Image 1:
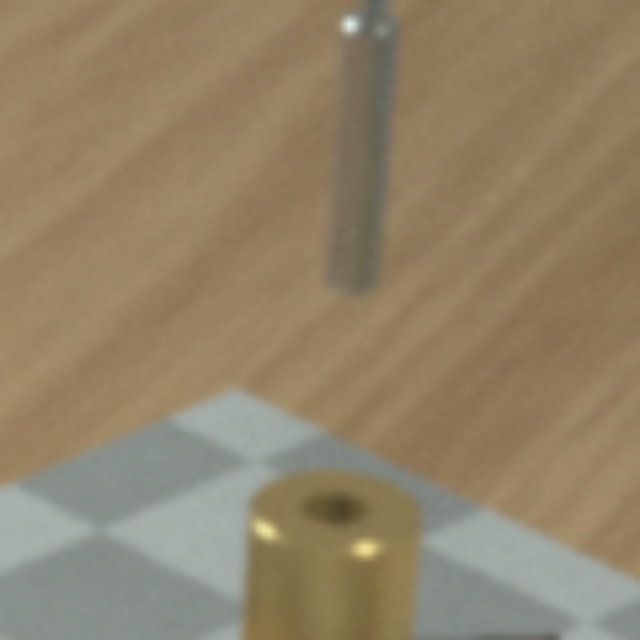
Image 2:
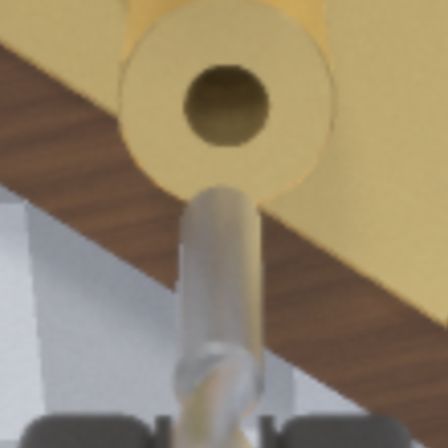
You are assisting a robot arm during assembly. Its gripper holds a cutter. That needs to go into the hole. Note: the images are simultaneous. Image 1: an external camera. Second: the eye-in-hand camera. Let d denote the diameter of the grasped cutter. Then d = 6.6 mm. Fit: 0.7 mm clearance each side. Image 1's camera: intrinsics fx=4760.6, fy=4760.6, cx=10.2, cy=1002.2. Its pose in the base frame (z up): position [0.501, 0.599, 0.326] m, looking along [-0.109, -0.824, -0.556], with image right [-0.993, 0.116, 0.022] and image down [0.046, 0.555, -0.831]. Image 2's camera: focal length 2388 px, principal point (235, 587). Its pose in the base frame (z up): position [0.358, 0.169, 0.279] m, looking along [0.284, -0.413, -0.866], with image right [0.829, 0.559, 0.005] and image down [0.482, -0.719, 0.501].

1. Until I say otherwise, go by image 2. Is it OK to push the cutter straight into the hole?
Yes. It's lined up and straight, so slide it straight in.
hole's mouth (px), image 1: (335, 508)
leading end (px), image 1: (351, 285)
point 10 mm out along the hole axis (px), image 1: (340, 432)
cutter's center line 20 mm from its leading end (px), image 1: (363, 122)
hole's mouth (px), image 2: (226, 106)
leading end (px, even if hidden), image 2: (221, 220)
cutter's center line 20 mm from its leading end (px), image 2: (219, 317)
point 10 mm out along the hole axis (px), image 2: (226, 142)
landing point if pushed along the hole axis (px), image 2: (221, 108)
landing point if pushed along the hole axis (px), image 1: (336, 506)
